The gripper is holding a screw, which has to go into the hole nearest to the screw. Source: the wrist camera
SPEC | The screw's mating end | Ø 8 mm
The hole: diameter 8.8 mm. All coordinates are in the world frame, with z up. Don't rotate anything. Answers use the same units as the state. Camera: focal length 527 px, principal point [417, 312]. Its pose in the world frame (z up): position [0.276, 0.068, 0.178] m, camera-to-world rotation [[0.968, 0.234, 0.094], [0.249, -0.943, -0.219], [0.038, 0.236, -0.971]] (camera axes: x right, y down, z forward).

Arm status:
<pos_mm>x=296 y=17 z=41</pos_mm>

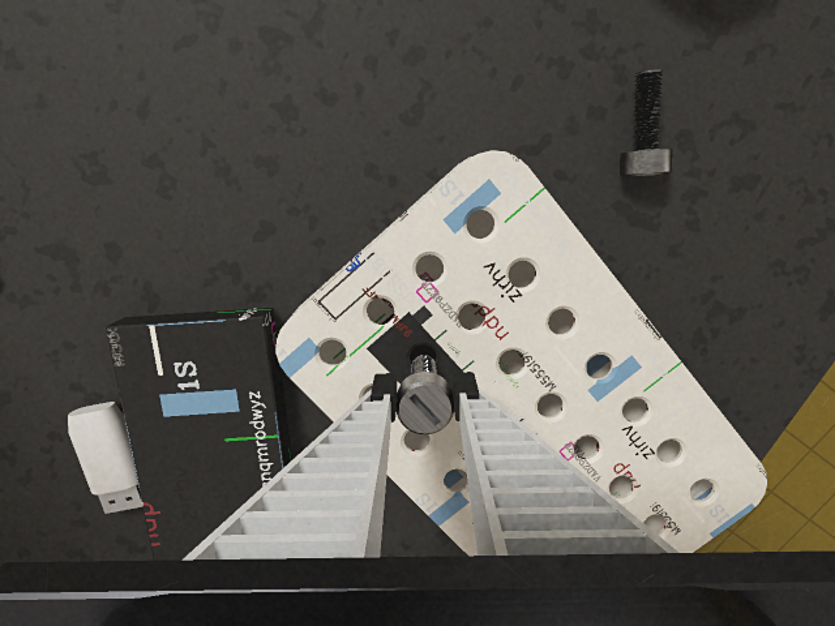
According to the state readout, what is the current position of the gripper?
x=296 y=17 z=41
